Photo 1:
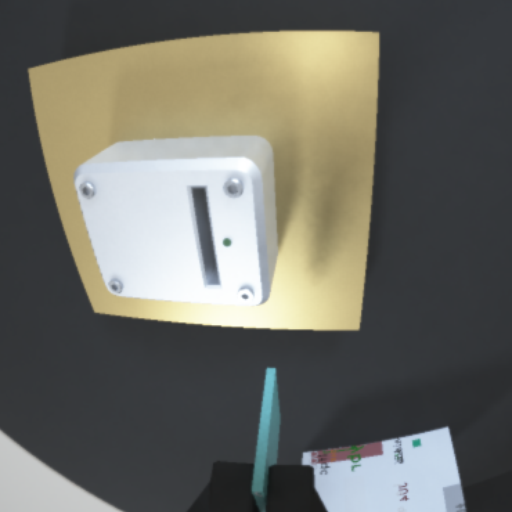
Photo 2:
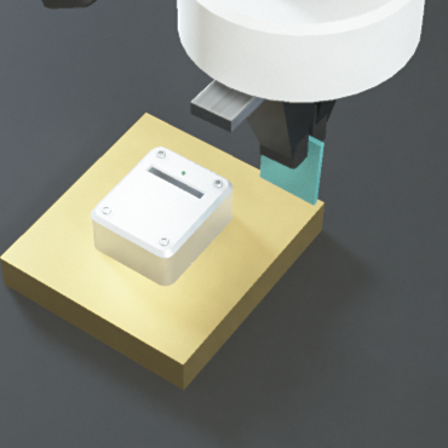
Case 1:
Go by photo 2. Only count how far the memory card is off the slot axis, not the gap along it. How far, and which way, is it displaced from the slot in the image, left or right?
42.2 mm right
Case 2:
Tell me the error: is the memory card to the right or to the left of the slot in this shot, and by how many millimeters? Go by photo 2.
To the right, 42.2 millimeters
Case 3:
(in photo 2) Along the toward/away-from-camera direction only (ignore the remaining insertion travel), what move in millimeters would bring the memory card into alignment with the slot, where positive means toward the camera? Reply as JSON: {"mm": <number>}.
{"mm": -11.5}
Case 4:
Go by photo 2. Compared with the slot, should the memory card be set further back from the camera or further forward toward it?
Further back
